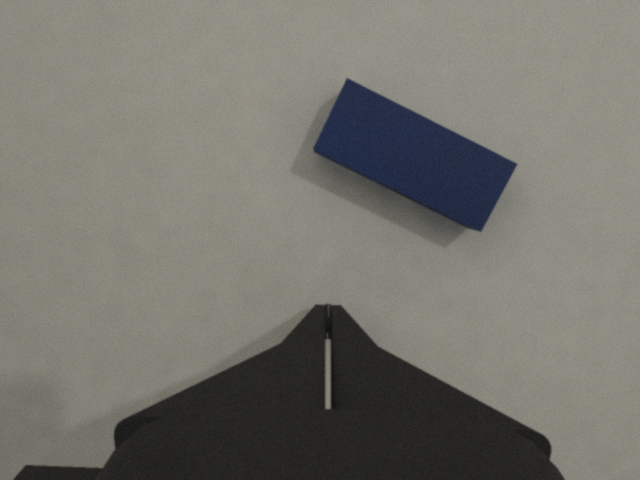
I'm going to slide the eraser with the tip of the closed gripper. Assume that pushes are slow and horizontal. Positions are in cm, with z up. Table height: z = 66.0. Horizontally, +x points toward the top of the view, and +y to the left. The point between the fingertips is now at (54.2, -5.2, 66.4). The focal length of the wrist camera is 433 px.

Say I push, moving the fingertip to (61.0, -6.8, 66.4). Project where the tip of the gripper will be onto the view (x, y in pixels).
(385, 85)

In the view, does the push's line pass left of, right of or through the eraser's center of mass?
Left of it

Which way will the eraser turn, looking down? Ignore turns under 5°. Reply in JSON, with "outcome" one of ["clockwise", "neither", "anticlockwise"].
{"outcome": "clockwise"}

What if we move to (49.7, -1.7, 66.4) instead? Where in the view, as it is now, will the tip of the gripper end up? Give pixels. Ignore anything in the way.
(221, 441)

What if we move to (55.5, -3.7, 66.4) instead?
(281, 269)

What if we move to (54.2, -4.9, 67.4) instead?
(318, 319)
